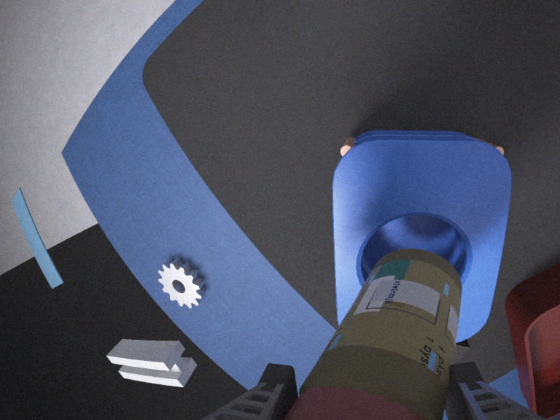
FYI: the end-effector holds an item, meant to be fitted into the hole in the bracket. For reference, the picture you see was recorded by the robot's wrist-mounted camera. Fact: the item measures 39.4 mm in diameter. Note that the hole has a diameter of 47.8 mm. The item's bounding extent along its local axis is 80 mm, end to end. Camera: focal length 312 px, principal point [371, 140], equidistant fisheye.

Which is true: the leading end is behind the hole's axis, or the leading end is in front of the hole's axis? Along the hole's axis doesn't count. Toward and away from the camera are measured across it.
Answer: behind
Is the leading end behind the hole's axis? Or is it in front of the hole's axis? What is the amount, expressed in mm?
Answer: behind, 5.2 mm
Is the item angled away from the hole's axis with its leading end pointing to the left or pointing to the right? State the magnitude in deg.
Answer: right, 18 degrees
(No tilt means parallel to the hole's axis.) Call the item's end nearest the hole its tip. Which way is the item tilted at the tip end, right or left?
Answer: Right
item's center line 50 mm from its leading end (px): [383, 376]
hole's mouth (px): [415, 266]
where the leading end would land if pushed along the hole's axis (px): [414, 276]
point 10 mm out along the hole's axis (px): [418, 278]
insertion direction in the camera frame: [0.00, -0.13, 0.99]
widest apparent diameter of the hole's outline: 108 px
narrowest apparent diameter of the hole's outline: 90 px
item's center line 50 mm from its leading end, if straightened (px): [435, 373]
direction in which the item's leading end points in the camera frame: [0.30, -0.19, 0.93]
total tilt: 18 degrees
